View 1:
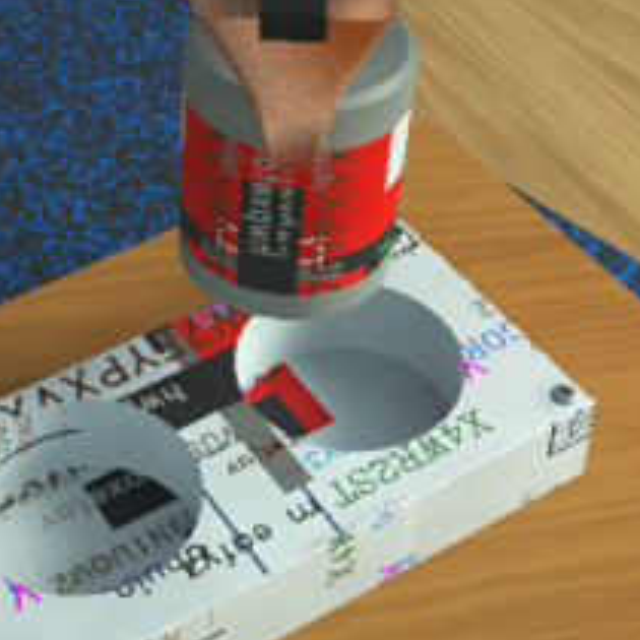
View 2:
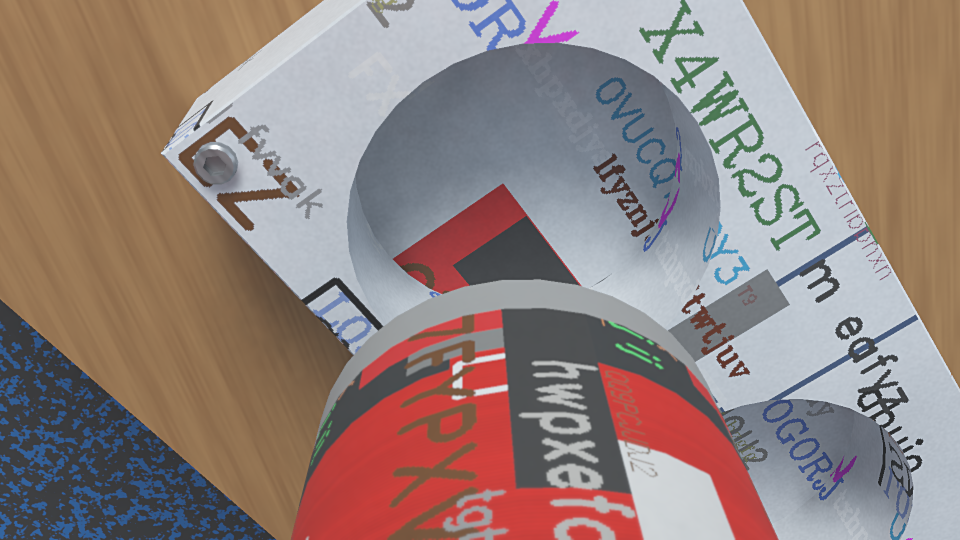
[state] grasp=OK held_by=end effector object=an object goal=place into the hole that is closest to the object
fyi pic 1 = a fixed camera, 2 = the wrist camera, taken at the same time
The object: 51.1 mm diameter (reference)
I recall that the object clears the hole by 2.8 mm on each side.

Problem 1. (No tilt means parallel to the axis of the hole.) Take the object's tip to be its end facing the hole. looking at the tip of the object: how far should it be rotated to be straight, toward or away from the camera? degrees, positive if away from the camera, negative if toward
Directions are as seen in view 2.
-4°
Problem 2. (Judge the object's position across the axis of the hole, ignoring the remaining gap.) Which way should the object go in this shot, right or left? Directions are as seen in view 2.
It should go right.
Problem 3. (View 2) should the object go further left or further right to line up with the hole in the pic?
further right
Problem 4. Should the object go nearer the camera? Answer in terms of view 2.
Yes
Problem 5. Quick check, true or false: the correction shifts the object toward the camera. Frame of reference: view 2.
True
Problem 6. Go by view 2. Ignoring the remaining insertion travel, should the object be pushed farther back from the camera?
No.
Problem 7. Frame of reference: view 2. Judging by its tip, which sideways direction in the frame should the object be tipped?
Left
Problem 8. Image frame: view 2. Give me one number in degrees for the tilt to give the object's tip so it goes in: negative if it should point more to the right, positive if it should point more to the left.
+3°
